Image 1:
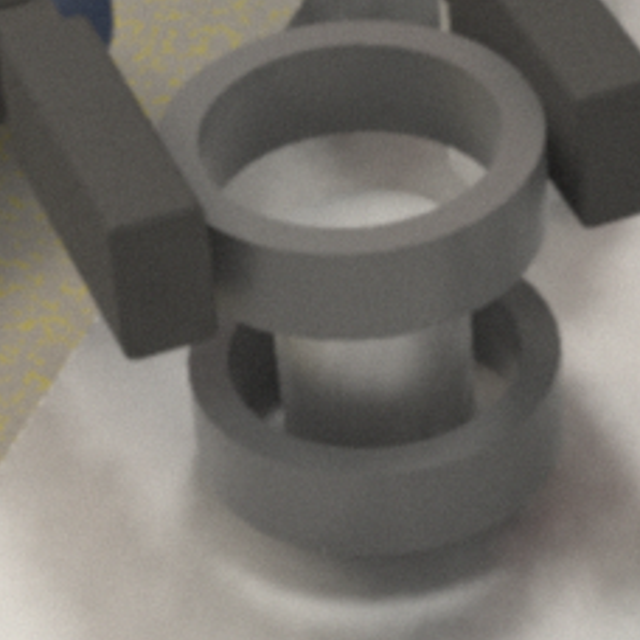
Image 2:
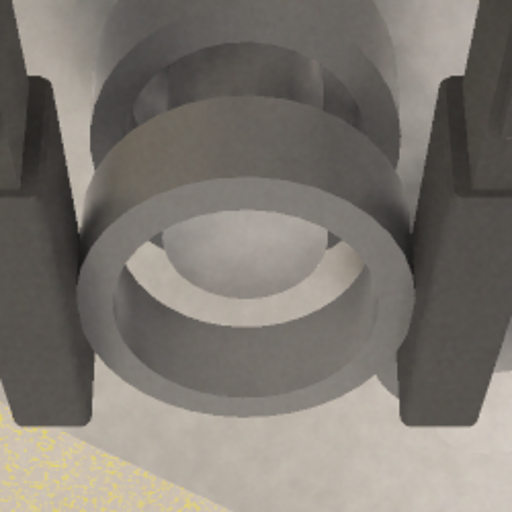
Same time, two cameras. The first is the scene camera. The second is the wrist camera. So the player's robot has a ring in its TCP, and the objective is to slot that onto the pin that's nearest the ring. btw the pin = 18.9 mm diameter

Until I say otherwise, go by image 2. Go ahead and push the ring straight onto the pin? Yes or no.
Yes. It's lined up and straight, so guide it straight on.
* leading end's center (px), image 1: [357, 222]
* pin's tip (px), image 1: [366, 249]
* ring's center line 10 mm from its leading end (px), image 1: [350, 137]
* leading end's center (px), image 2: [245, 238]
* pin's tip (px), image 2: [245, 239]
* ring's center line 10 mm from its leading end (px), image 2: [245, 310]
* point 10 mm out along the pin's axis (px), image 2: [245, 310]
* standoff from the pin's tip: 1.8 mm
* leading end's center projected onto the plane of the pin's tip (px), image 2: [245, 225]
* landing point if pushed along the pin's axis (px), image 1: [359, 237]
